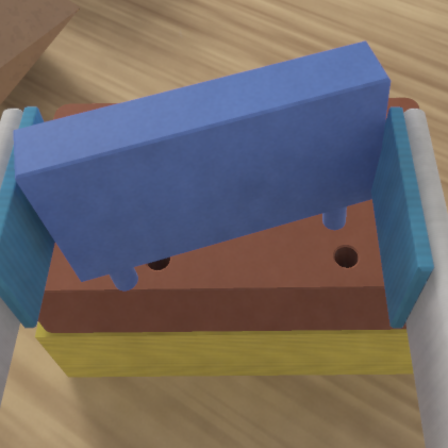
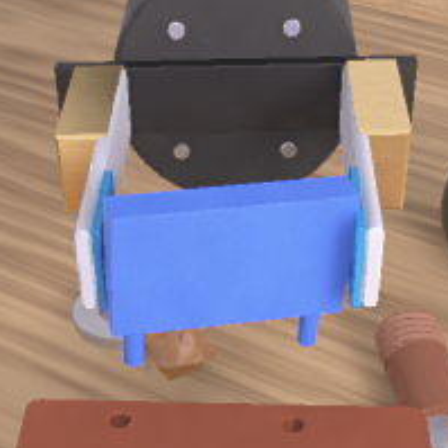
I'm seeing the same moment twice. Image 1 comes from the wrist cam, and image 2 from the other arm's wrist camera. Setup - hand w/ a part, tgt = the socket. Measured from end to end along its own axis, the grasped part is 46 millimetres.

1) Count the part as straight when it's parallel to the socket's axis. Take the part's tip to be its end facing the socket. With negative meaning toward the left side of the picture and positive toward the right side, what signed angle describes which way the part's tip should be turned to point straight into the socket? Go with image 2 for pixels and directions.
+3°
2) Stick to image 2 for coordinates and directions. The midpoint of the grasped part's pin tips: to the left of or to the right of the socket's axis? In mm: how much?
3.9 mm right
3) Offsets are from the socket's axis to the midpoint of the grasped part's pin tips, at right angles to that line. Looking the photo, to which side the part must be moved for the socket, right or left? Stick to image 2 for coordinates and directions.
Left
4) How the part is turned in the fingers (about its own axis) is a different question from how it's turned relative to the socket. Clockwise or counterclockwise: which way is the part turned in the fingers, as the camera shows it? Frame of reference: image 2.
counterclockwise
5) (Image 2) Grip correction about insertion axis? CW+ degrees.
+16°
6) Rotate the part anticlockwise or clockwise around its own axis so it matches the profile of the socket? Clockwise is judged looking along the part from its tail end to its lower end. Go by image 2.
clockwise
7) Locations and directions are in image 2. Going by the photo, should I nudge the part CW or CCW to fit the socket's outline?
Nudge it 16° CW.
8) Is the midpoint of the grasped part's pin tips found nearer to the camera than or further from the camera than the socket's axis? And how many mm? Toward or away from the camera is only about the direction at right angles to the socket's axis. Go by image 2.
7.6 mm further
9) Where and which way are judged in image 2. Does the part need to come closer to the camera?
Yes.
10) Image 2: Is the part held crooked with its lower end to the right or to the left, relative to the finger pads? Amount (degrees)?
5° left
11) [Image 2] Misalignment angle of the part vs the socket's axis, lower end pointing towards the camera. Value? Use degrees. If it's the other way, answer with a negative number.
-1
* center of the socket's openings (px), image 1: [252, 257]
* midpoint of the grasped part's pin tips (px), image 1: [232, 250]
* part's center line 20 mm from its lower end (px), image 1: [221, 198]
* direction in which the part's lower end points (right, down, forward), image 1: [0.08, 0.62, 0.78]
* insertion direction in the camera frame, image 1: [0.03, 0.61, 0.79]
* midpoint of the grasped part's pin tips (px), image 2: [221, 352]
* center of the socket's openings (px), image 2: [205, 421]
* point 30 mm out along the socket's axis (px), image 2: [206, 330]
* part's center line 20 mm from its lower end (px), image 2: [226, 288]
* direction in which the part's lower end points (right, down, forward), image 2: [-0.04, 0.71, 0.70]
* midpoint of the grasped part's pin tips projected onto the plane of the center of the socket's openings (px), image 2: [220, 403]
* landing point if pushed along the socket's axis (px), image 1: [236, 286]
